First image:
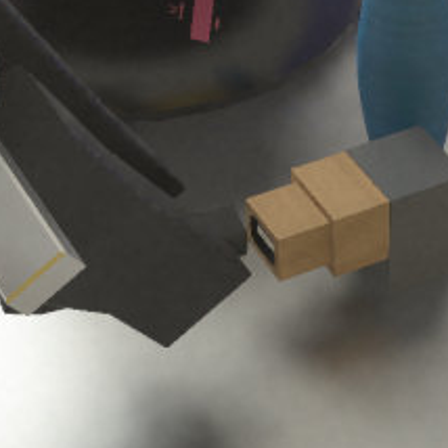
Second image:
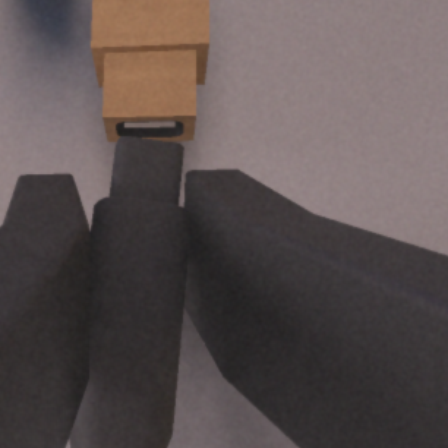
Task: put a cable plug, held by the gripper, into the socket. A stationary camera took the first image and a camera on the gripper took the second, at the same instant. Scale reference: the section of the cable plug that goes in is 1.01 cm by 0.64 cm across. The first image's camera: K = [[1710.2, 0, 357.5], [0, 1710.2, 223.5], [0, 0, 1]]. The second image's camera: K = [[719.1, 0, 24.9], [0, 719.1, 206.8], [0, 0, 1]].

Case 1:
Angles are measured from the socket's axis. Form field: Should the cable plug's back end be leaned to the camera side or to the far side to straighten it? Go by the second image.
The back end should be leaned 2° to the far side.
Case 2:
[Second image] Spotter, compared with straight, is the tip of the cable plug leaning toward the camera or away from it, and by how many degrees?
Away from the camera, 2°
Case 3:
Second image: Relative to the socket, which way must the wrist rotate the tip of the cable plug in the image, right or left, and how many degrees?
Left, 5 degrees
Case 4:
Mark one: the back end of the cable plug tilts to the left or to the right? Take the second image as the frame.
left
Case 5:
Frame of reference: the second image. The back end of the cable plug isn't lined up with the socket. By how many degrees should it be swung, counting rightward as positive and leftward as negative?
+5°
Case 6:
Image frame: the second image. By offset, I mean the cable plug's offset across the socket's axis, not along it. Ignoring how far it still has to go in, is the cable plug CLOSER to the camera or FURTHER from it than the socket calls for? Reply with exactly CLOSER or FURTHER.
CLOSER
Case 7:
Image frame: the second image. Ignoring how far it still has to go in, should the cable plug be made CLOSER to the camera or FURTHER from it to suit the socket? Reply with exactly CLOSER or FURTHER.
FURTHER
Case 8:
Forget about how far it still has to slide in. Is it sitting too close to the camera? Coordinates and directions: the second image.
Yes
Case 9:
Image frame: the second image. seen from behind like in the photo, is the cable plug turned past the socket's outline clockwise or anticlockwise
clockwise
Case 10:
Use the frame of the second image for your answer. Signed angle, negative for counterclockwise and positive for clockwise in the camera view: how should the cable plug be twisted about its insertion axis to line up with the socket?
-11°
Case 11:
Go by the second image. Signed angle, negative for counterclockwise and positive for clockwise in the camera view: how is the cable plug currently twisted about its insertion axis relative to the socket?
11°
